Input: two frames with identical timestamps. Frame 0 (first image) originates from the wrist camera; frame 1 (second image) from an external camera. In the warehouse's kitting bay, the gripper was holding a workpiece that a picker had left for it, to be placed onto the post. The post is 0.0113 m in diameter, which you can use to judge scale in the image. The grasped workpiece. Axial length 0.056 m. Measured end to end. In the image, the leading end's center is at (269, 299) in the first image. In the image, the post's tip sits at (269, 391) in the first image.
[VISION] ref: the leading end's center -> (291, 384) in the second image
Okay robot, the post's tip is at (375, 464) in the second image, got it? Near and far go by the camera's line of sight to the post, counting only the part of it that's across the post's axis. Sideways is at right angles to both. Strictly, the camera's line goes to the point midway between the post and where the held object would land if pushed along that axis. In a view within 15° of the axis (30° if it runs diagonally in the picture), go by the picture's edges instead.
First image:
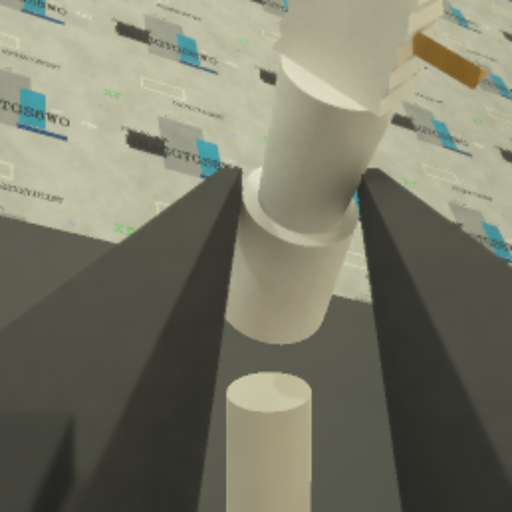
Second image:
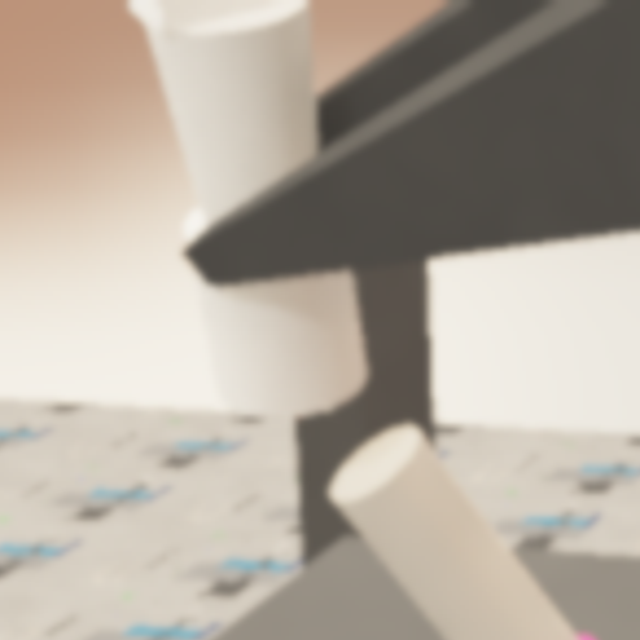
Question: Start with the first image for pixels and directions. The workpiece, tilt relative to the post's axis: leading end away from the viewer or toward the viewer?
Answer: away
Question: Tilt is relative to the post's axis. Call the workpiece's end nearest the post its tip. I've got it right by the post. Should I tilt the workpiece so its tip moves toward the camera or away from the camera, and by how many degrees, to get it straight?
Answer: Tip toward the camera, 25.4°
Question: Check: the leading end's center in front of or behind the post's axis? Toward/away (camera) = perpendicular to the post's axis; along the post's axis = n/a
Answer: behind
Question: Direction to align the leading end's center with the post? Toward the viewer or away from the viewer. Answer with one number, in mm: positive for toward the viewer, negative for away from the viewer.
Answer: 2.6
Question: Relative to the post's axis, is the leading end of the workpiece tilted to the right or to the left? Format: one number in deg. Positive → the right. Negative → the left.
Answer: -13.2
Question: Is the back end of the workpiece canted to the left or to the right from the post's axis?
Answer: right
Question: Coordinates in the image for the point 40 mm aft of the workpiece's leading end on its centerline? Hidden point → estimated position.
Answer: (346, 61)
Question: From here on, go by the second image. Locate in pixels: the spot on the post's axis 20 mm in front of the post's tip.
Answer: (256, 311)
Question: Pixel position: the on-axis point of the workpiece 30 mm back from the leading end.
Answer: (241, 93)
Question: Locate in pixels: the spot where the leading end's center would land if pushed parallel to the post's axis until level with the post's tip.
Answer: (358, 469)
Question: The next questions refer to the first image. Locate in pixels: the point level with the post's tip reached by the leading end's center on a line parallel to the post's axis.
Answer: (269, 382)
